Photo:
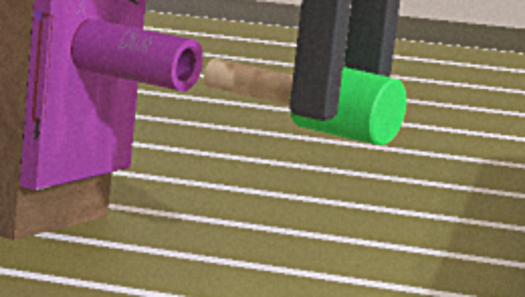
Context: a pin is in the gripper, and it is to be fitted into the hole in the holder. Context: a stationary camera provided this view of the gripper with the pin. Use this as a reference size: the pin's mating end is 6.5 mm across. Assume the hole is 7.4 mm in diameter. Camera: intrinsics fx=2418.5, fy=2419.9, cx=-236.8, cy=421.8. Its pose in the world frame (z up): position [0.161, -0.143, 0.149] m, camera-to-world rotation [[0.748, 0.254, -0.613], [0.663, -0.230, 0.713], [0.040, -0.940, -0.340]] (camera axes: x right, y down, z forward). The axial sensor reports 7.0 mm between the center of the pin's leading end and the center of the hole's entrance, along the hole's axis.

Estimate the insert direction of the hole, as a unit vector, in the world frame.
[-1.00, 0.06, 0.00]
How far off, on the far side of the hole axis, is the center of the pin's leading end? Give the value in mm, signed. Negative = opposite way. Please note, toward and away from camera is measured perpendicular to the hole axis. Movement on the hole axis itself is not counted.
0
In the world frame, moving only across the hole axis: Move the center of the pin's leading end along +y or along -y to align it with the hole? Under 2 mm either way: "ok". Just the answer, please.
ok
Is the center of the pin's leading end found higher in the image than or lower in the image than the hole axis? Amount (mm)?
0 mm
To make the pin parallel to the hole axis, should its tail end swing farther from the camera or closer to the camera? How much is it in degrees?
Closer, 2°
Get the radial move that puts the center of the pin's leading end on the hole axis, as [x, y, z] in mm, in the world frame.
[0.0, 0.5, 0.3]
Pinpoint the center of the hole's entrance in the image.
(187, 65)
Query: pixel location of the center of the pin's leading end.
(212, 72)
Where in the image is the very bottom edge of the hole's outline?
(183, 82)
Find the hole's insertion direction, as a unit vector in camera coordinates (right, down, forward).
[-0.70, -0.27, 0.66]
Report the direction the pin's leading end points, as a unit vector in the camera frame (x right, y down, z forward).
[-0.73, -0.28, 0.63]
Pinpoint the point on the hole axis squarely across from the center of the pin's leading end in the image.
(213, 71)
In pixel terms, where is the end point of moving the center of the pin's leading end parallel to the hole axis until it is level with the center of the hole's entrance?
(186, 67)
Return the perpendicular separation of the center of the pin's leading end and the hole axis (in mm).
1 mm
